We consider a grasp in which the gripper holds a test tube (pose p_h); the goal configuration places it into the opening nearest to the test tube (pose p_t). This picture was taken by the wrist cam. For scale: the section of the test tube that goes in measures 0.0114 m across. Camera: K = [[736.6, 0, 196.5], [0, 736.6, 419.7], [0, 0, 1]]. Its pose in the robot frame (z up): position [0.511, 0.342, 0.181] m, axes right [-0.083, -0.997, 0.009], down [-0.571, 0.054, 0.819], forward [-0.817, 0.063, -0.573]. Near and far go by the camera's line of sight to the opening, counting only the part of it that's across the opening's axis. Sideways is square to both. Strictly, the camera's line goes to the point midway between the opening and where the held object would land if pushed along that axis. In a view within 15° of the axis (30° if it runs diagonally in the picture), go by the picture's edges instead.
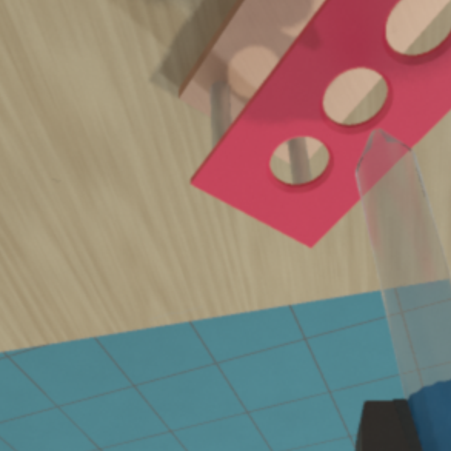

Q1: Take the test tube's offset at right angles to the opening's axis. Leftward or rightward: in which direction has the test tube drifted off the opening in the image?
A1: Rightward
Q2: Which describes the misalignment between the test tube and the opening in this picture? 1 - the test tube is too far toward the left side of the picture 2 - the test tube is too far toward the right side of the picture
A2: 2
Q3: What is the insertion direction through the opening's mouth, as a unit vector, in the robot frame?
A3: [0.00, 0.00, -1.00]
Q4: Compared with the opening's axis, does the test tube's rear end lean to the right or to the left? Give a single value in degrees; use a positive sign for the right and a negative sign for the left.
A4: 0
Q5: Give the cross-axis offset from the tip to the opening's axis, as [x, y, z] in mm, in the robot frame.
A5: [0.0, 2.6, 0.0]
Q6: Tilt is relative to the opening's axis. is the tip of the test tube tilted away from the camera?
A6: no
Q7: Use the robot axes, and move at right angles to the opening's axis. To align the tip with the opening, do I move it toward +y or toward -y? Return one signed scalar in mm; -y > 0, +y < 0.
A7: -3
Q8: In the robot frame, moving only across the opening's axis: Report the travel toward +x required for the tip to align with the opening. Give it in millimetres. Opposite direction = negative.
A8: 0
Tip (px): [377, 134]
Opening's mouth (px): [356, 101]
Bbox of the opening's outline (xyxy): [324, 71, 388, 130]
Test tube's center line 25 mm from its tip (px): [399, 222]
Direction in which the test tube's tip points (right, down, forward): [-0.03, -0.83, 0.55]
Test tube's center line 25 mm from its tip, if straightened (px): [398, 219]
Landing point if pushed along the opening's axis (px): [368, 100]
